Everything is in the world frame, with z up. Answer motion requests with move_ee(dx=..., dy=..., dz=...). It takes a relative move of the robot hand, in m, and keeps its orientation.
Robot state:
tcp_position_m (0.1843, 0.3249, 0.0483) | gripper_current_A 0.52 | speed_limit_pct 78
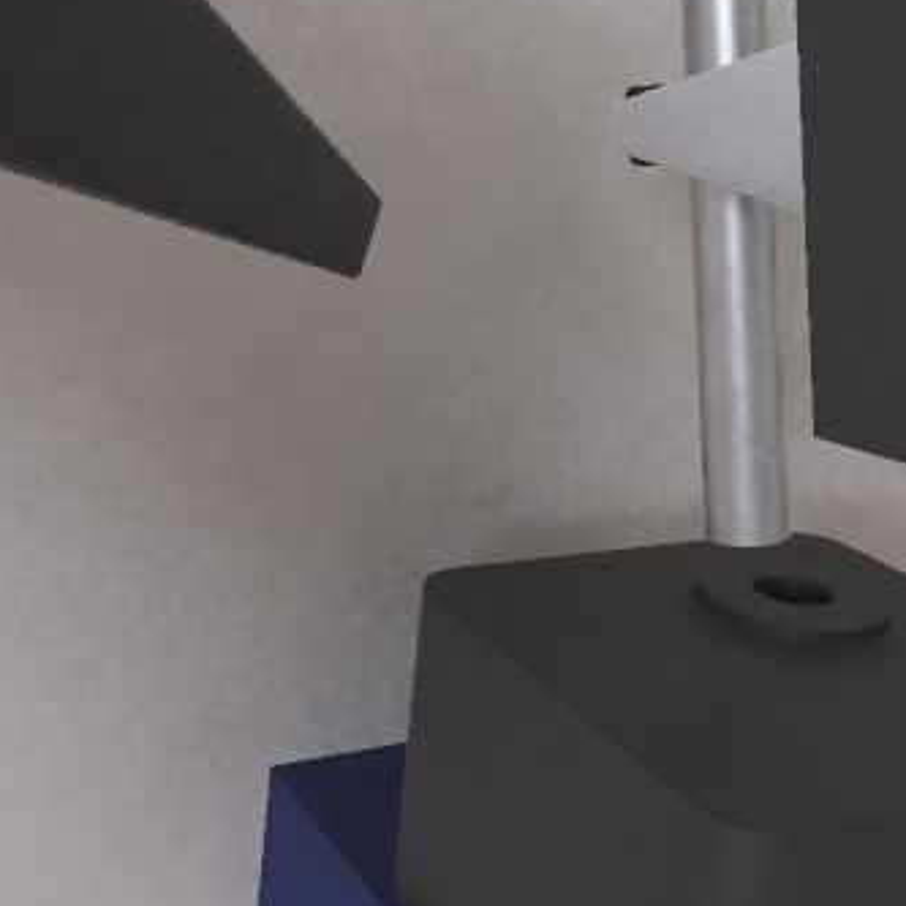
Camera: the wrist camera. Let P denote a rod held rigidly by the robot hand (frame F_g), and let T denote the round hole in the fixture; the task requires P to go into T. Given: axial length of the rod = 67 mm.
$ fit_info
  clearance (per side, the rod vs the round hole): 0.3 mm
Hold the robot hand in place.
move_ee(dx=0.0000, dy=0.0000, dz=0.0000)
